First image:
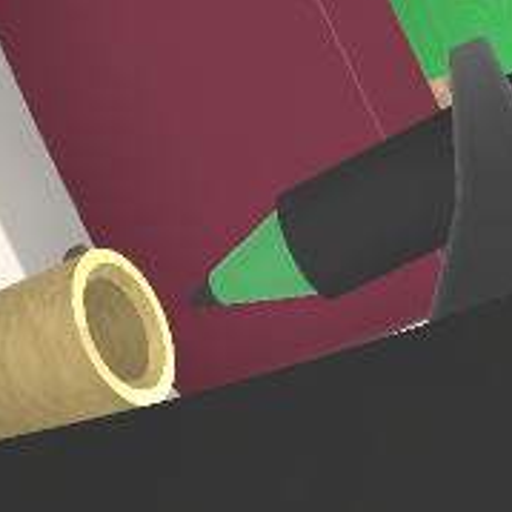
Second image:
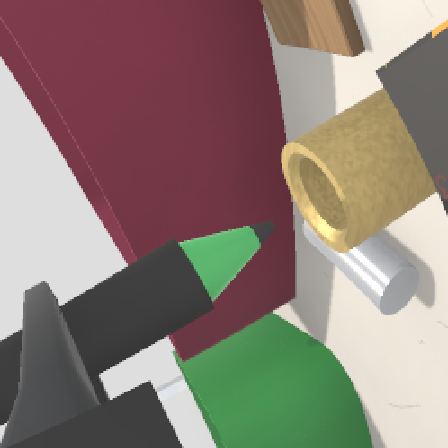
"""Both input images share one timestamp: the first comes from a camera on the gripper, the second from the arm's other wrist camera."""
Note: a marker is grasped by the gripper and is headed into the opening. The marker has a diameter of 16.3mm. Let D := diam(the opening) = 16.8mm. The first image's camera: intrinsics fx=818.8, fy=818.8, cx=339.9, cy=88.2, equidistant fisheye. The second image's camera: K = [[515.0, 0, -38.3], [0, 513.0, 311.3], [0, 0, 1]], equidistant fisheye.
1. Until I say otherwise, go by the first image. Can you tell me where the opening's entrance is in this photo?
[126, 325]
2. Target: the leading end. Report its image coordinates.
[191, 301]
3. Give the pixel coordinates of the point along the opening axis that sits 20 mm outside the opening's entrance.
[238, 281]
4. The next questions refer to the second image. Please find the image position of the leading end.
[273, 224]
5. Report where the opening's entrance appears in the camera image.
[316, 198]
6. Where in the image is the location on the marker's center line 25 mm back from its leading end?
[171, 286]
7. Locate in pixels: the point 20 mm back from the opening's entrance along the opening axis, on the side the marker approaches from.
[240, 244]
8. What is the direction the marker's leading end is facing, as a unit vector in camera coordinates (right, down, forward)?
[0.80, -0.50, -0.34]
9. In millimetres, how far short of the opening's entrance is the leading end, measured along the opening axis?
11.8 mm
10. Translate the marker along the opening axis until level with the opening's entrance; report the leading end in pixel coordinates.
[316, 198]
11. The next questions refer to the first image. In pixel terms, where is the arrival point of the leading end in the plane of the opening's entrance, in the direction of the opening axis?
[126, 326]
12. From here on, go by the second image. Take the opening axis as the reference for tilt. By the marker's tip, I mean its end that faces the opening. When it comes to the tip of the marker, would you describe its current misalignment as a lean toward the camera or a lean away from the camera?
Toward
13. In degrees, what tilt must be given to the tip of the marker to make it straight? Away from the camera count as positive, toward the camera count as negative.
+3°
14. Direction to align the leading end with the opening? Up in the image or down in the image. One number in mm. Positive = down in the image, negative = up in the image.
0.1
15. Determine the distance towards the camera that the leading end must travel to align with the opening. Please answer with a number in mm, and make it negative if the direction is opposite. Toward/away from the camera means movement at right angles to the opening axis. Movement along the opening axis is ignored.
-0.1
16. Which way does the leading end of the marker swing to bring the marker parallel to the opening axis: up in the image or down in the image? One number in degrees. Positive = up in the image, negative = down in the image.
-1
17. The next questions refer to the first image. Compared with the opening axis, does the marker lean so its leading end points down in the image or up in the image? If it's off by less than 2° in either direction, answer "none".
down
